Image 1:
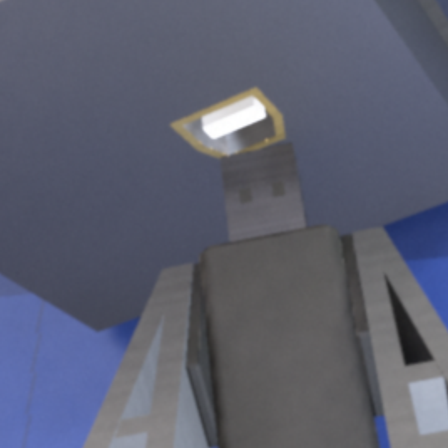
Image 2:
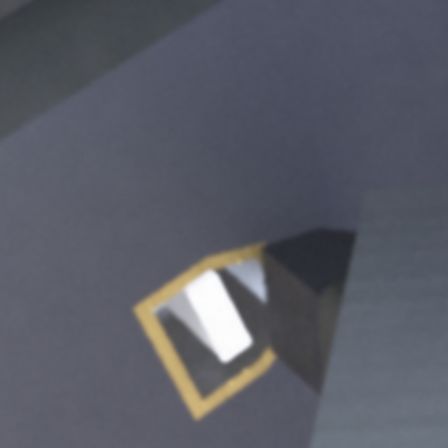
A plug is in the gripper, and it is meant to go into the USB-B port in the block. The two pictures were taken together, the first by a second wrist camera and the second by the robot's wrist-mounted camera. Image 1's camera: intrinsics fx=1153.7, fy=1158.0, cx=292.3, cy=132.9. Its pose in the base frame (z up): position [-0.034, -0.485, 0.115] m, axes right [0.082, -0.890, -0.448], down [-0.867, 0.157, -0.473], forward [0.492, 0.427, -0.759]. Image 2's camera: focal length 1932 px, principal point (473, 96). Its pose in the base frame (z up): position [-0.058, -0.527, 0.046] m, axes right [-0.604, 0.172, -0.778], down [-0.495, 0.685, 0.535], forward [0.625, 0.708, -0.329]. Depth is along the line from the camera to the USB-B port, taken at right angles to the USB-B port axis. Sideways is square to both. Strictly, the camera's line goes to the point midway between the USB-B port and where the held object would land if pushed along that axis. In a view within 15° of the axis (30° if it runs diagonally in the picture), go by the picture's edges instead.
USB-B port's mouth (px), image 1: (234, 128)
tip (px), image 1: (261, 166)
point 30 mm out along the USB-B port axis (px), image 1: (269, 390)
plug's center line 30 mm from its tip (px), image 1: (298, 425)
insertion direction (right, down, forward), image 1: [-0.13, -0.80, 0.58]
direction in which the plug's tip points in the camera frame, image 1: [-0.13, -0.80, 0.58]
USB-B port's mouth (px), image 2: (225, 323)
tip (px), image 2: (311, 281)
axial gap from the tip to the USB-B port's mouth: 1 mm
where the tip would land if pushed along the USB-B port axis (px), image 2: (301, 273)
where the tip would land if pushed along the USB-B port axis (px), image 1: (259, 156)

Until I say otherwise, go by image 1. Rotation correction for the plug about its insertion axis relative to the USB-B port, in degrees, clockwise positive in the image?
-18.5

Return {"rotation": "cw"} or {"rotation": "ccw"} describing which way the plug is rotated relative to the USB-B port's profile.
{"rotation": "cw"}

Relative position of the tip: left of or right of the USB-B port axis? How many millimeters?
right, 2 mm

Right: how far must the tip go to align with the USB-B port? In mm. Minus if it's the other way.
-2

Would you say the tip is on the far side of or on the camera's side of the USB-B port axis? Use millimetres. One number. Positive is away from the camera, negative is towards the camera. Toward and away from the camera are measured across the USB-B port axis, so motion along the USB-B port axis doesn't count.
+6

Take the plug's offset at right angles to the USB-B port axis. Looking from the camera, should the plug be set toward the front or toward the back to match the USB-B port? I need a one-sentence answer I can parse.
It should be set toward the front.

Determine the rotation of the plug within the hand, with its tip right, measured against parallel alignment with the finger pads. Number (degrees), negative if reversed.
0.0
